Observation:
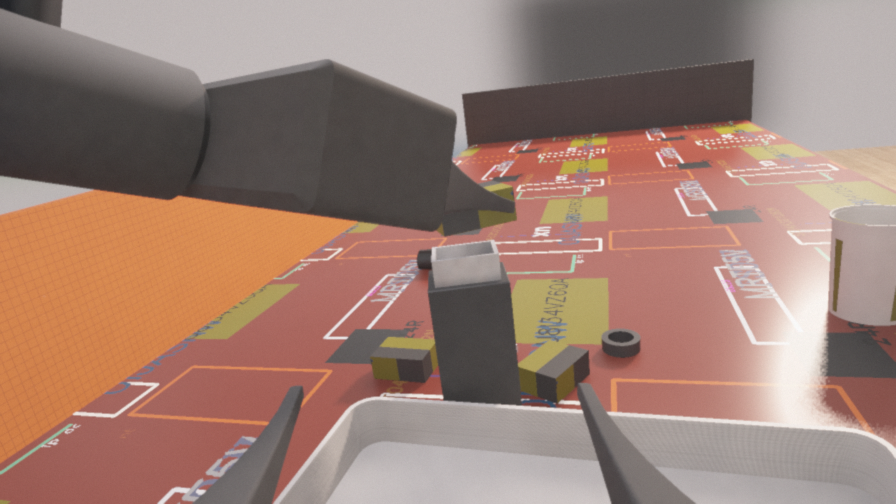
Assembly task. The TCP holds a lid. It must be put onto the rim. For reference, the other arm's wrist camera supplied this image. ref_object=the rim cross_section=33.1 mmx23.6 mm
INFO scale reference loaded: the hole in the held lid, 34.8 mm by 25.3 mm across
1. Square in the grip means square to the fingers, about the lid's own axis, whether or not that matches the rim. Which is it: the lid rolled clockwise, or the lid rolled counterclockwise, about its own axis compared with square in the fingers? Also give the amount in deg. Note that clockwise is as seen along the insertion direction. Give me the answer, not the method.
Clockwise, 30°

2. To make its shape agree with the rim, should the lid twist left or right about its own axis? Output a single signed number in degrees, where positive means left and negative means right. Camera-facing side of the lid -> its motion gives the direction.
16

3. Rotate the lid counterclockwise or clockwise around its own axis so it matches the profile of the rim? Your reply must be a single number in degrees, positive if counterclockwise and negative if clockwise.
-16

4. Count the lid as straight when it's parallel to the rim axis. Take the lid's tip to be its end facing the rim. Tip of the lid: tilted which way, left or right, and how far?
2° to the right

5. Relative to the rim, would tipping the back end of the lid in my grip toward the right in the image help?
Yes

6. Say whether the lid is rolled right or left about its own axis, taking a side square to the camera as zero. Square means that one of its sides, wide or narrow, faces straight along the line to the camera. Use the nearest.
Right

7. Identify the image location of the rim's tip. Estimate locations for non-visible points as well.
[464, 250]

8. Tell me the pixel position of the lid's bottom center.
[472, 223]

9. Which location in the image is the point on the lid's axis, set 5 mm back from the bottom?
[470, 213]

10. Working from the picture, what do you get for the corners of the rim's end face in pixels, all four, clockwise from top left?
[431, 247], [494, 239], [498, 253], [431, 261]

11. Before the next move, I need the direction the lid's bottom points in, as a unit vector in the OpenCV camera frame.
[0.16, 0.95, 0.28]

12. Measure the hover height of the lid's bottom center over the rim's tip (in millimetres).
13.5 mm

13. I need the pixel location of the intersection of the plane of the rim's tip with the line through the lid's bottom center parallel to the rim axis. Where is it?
[475, 249]

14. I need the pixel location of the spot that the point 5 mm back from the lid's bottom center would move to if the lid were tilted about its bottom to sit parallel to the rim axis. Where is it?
[470, 213]
